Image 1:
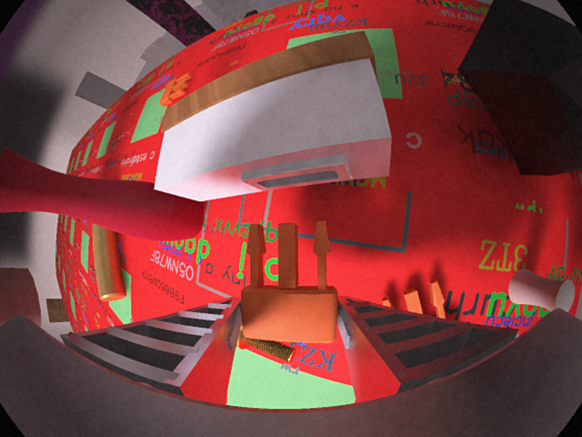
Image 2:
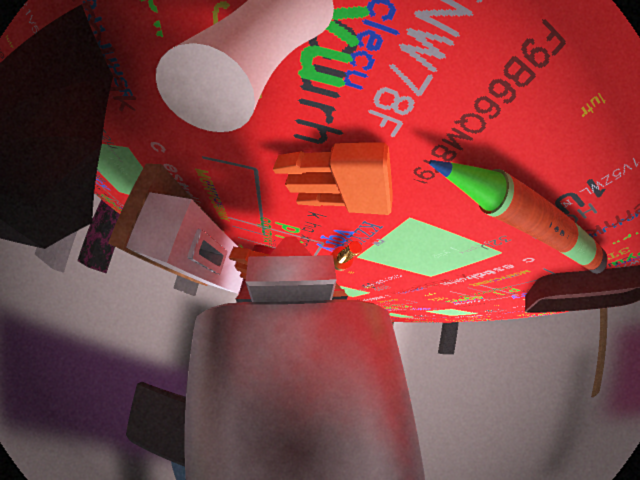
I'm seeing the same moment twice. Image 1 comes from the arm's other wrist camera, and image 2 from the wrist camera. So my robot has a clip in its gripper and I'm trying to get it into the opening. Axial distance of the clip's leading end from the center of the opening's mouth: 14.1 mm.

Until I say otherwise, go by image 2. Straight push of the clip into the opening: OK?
Not yet. Turn the clip 13.5° anticlockwise, as seen from its tail end. Shift the clip 0.9 mm toward the top of the picture and 2.8 mm nearer to the camera. Then push it straight in.

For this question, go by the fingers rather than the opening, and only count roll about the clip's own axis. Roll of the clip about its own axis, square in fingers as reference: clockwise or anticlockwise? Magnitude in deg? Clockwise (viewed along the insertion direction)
Anticlockwise, 10.7°
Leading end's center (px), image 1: [288, 223]
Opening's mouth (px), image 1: [296, 179]
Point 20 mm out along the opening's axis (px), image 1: [297, 242]
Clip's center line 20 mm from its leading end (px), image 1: [288, 288]
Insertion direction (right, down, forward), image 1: [-0.01, -0.99, 0.14]
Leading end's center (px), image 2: [237, 263]
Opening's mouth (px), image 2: [212, 254]
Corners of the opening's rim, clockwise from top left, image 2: [203, 239], [223, 255], [220, 267], [198, 253]
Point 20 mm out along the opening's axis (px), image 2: [245, 263]
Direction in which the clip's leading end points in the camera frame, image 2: [-0.98, -0.20, 0.08]
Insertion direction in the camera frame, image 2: [-0.98, -0.20, 0.08]
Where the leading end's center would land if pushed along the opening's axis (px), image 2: [214, 256]
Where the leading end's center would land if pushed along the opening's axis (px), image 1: [287, 180]
